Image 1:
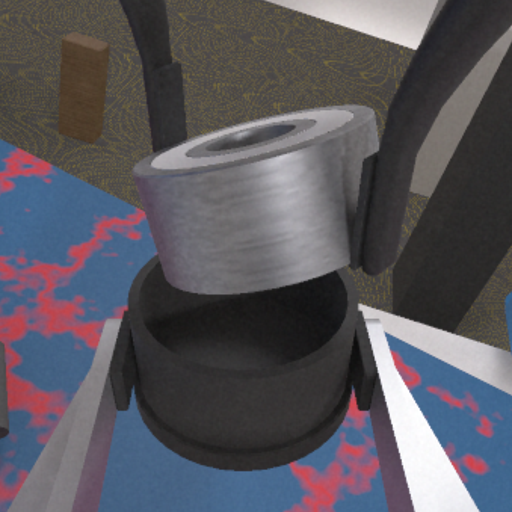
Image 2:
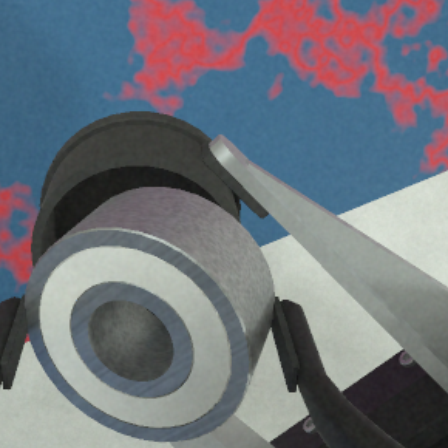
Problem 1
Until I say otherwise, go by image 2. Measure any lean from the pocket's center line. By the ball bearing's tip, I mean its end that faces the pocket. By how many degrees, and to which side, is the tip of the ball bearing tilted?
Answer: 21° to the right

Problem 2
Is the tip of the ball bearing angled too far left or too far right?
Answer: Too far right

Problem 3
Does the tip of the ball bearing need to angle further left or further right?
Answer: Further left

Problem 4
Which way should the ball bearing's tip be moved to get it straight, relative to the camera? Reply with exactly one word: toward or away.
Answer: toward

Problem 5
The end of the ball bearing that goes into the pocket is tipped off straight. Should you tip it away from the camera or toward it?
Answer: toward

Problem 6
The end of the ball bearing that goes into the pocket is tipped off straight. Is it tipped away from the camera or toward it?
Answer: away

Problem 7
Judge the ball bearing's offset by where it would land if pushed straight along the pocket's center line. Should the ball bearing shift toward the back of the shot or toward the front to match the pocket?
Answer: Toward the back

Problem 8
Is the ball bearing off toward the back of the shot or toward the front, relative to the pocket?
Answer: Toward the front

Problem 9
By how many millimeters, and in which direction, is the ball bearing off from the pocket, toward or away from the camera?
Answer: 1.5 mm toward the camera

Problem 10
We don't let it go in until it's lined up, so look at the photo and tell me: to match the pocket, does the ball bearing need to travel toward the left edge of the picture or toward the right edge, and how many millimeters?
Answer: Toward the left edge, 5.8 mm

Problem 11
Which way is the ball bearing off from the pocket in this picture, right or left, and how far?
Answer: Right, 5.8 mm
